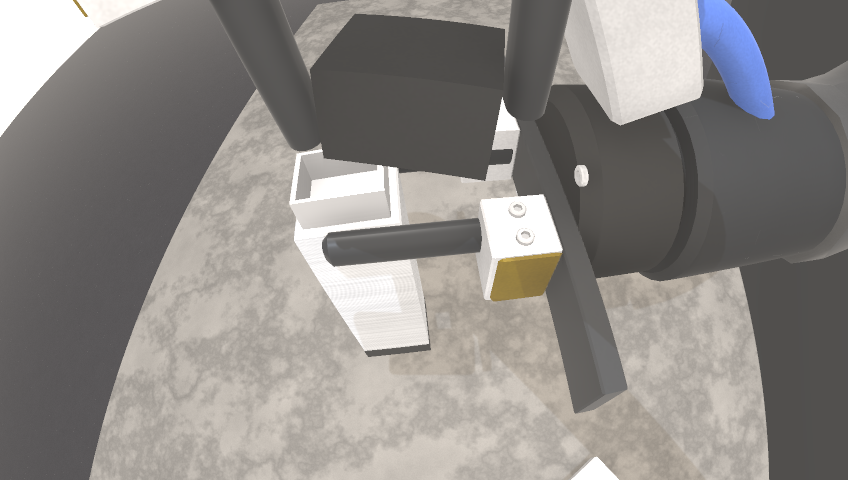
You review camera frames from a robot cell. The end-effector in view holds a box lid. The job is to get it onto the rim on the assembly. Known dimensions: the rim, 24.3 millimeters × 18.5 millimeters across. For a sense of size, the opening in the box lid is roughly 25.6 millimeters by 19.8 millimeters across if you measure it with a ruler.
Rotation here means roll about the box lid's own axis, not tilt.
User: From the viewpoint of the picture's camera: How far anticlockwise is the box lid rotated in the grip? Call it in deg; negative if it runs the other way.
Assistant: -15
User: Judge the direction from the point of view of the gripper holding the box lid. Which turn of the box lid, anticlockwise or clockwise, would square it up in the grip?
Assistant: anticlockwise
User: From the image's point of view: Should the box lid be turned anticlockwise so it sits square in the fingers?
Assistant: yes
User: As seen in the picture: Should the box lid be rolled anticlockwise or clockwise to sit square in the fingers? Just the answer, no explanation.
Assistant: anticlockwise
